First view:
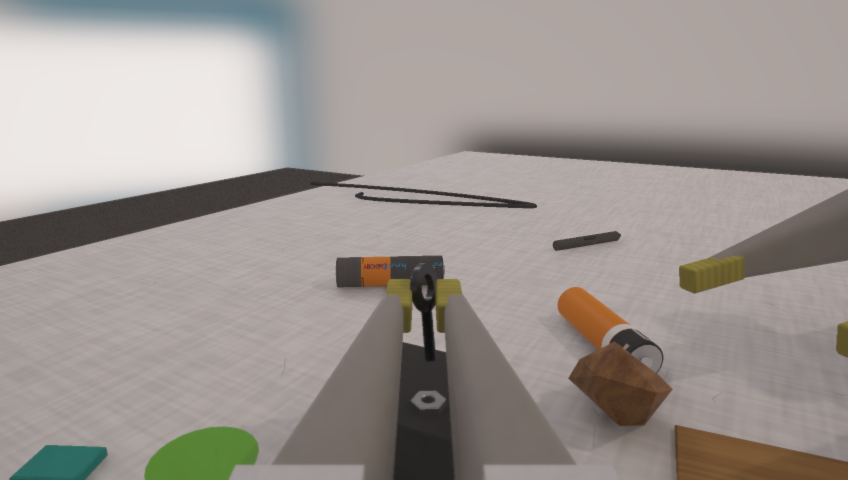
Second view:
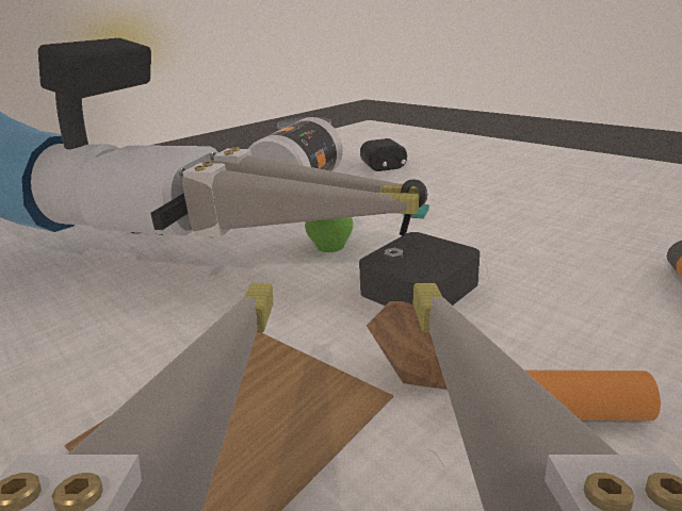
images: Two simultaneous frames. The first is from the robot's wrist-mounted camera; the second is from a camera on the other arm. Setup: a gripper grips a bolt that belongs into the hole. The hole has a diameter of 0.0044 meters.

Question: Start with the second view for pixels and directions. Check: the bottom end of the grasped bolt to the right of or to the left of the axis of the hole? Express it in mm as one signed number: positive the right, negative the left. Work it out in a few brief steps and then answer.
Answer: Bottom at (402, 234), hole at (393, 251)
Gap along the axis ≈ 11.0 mm
Pushed straight in, it lands at (402, 252)
Its miss has a component of 9.1 px to the right
Scale that way ≈ 1.8 px/mm
Offset = 9.1 / 1.8 = 5.1 mm
So: 5.1
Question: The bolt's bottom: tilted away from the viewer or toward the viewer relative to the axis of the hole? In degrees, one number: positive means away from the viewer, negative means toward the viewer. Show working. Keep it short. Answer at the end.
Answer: If it were straight, the bolt would be seen about 66° from end-on
It's seen about 69° from end-on
Its tail end leans 69 - 66 = 3° away from the viewer, so its bottom points toward the viewer
So: -3
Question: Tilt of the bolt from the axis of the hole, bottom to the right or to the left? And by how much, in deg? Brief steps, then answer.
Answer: Bottom at (402, 234)
30 mm back along its center line: (416, 183)
If it were straight, that would be at (401, 182)
The difference has a component of 15.2 px to the right
At about 1.92 px/mm, that's 15.2 / 1.92 = 7.9 mm
Its tail end leans asin(7.9 / 30) = 15° that way, so its bottom points to the left
So: Left, 15°
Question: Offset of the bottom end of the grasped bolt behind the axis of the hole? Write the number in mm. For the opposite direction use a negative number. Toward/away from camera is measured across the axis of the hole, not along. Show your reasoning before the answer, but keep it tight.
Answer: The second view: bottom at (402, 234), hole at (393, 251)
The first view: bottom at (430, 360), hole at (428, 398)
Let g be the gap along the axis, d the offset away from the second view's camera, and s the offset to the right in the second view
s ≈ 5.0 mm
In the second view it looks 9.1 mm out along the axis: 0.9 g + 0.43 d = 9.1
In the first view it looks 0.7 mm across the axis (right is positive): -0.98 d - 0.2 s = 0.7
Solving: g = 10.9 mm, d = -1.7 mm
So: -1.7
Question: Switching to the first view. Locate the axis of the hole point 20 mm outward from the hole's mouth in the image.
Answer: (428, 342)
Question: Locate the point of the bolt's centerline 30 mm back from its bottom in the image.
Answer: (423, 269)
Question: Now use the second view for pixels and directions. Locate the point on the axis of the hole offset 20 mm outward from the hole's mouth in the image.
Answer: (392, 218)
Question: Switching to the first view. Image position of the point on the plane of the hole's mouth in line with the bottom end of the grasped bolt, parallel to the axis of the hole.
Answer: (430, 389)
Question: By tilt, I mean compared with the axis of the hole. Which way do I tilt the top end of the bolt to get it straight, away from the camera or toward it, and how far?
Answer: Toward the camera, 15 degrees
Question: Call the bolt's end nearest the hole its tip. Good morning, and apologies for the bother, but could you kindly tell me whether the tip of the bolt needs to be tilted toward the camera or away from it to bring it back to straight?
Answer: Away
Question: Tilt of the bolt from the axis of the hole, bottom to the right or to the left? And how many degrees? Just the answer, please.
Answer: Right, 5°
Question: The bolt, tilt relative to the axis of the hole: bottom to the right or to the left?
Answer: Right
